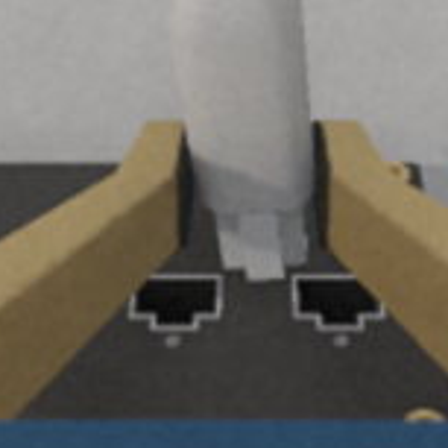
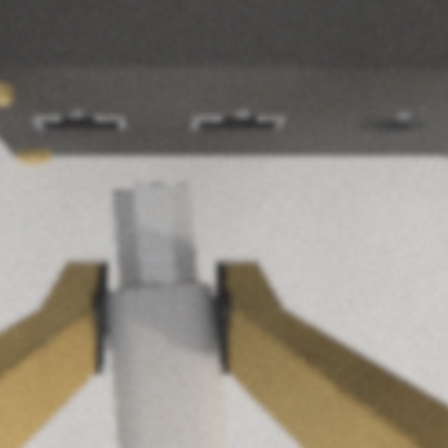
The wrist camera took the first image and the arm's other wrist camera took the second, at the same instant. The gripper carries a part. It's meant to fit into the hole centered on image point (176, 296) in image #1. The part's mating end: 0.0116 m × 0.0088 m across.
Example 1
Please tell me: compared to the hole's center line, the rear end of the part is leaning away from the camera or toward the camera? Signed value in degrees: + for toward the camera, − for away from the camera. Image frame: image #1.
7

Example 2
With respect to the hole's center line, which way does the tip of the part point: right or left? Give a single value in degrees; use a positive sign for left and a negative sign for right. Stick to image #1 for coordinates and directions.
-5

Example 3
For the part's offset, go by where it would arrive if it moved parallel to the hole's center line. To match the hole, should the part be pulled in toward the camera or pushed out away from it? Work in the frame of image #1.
Pushed out

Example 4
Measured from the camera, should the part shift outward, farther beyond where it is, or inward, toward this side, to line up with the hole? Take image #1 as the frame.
Outward
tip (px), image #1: (265, 248)
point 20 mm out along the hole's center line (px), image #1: (170, 198)
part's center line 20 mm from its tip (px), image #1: (253, 156)
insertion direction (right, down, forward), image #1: [0.00, 0.79, 0.61]
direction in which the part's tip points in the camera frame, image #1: [0.09, 0.71, 0.70]
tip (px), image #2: (151, 192)
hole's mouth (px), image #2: (237, 123)
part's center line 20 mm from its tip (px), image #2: (162, 323)
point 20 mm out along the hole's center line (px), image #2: (238, 254)
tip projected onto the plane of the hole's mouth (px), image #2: (151, 123)
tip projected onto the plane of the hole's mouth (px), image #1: (264, 298)
